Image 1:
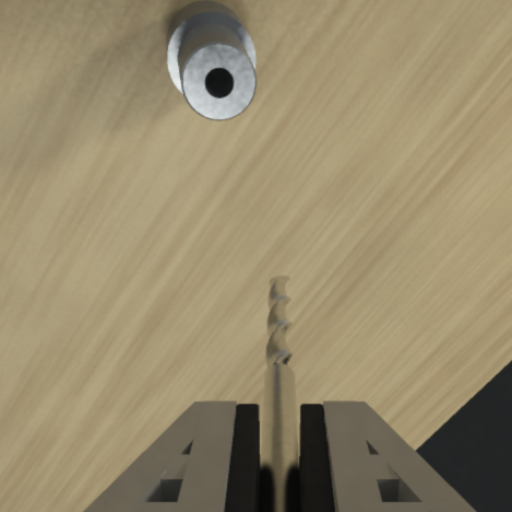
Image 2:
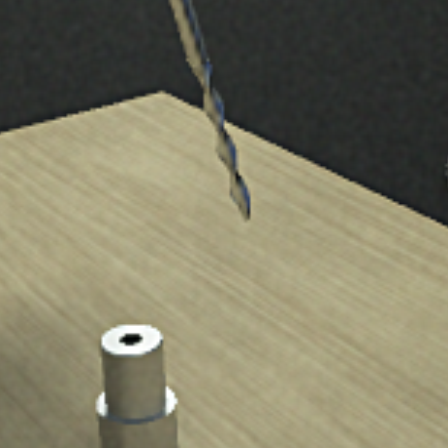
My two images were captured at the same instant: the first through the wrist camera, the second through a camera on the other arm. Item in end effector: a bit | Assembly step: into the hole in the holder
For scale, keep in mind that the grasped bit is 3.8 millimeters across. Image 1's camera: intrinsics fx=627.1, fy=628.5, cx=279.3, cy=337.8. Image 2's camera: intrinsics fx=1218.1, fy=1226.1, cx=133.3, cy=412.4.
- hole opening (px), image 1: (219, 83)
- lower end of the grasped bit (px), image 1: (279, 280)
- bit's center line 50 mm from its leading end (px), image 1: (279, 458)
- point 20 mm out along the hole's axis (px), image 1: (231, 118)
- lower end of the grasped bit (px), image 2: (246, 217)
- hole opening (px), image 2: (131, 339)
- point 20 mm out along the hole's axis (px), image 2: (124, 255)
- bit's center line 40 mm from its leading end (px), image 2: (189, 29)
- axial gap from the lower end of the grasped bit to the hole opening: 29 mm
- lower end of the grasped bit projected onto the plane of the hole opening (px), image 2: (249, 342)
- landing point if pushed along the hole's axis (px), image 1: (256, 207)
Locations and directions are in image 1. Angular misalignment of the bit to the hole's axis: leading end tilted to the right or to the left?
right
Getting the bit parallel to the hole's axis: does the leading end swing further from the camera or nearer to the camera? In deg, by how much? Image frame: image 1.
nearer, 14 deg
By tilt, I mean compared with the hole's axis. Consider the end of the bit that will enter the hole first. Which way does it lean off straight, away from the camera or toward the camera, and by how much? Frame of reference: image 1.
Away from the camera, 14°
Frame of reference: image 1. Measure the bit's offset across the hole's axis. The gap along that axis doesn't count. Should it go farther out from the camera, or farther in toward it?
Farther in toward the camera, 26 mm.
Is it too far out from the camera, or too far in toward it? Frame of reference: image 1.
Too far out from the camera, 26 mm.
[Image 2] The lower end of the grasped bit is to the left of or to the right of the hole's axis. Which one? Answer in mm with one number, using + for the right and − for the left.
25
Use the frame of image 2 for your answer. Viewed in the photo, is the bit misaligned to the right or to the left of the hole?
Right
